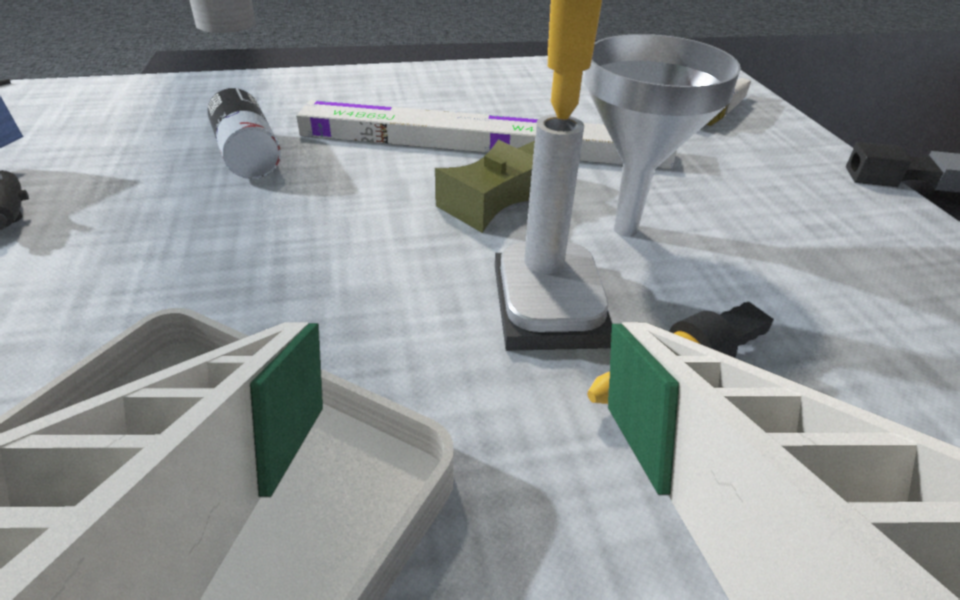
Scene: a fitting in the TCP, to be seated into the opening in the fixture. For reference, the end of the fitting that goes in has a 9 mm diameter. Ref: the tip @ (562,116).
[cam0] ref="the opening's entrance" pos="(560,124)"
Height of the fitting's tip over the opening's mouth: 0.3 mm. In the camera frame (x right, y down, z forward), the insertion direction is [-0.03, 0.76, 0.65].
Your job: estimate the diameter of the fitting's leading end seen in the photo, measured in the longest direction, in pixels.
12 px

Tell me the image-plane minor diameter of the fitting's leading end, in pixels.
6 px

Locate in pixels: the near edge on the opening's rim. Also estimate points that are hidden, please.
(559,131)

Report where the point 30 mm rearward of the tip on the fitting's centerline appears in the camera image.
(574,20)

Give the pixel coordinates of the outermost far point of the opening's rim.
(561,117)

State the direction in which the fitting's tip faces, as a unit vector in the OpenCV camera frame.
[-0.02, 0.73, 0.69]

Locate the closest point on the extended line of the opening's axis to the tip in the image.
(560,123)

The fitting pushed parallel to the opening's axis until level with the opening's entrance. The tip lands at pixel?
(562,117)

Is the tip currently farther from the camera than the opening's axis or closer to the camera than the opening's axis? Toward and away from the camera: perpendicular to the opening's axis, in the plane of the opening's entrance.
Farther

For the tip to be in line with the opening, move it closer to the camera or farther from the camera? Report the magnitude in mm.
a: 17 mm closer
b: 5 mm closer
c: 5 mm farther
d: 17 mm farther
b

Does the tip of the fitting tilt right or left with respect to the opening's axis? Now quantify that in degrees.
0 degrees

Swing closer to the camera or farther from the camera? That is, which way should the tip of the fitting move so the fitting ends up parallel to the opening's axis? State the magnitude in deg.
Closer, 3 degrees

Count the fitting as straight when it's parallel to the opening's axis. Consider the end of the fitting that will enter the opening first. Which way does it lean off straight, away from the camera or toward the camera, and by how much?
Away from the camera, 3°

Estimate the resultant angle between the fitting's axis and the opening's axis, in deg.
3 degrees
